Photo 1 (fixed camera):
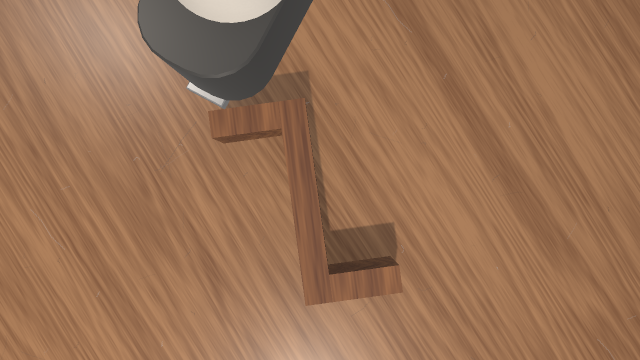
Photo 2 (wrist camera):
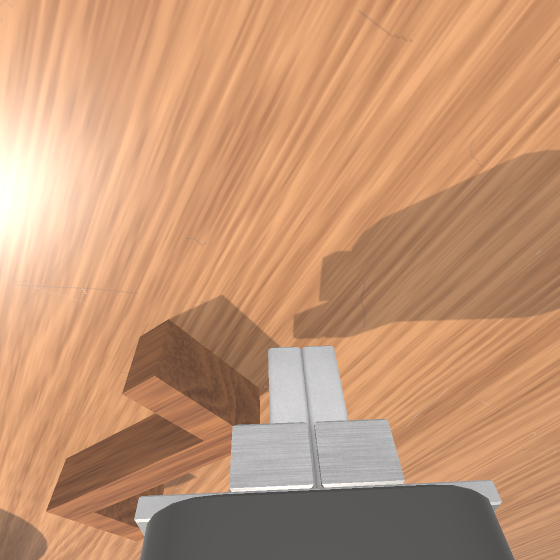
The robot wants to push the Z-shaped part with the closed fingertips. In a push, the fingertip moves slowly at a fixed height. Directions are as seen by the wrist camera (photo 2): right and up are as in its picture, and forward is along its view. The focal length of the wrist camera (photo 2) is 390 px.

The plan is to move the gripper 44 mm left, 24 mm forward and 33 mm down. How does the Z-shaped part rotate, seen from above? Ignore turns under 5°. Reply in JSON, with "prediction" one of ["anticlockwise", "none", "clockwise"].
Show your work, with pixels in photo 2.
The push goes from (300, 355) to (195, 419).
In photo 2, it goes mostly left.
The center of mass is at (149, 452). Projected to the push's height, it's at (150, 446).
The push's line passes through the center of mass.
Pushing left, through the center of mass, slides it with almost no turn.
Answer: {"prediction": "none"}
